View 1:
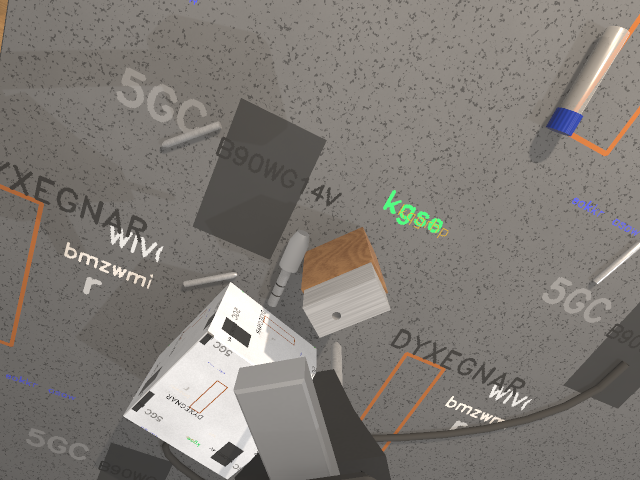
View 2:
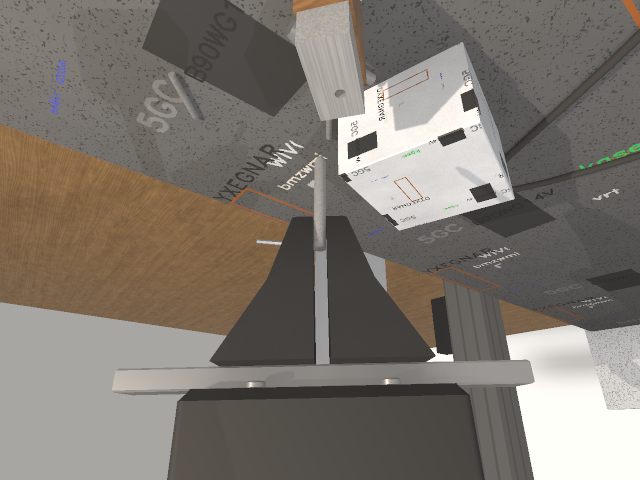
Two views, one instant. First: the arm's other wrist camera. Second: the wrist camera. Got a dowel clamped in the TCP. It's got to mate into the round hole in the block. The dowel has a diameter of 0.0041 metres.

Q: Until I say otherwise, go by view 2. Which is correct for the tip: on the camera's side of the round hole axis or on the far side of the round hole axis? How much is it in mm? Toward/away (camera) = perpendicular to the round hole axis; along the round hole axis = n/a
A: 0.4 mm to the camera's side

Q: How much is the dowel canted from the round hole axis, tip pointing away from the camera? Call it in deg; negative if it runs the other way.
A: -2

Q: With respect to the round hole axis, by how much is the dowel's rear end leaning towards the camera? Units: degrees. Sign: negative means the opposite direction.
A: -2

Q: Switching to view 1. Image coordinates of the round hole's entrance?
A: (336, 315)

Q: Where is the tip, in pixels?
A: (336, 344)

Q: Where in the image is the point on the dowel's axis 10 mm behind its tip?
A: (336, 361)

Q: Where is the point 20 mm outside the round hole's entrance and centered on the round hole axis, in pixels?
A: (338, 341)

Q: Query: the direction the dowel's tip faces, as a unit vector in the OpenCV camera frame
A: [0.03, -0.39, 0.92]

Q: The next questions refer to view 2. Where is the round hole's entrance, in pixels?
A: (340, 93)

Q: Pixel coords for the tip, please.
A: (320, 157)

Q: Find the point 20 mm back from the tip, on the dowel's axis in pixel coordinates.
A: (320, 206)

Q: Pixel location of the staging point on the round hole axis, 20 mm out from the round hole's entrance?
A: (340, 133)

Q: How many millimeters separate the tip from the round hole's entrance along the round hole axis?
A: 31.2 mm

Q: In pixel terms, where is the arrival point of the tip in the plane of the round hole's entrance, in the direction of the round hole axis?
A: (321, 93)

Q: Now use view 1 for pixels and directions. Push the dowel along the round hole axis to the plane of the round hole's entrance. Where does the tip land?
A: (333, 302)

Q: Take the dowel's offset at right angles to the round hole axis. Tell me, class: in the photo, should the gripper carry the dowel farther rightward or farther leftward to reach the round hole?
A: It should carry it farther rightward.
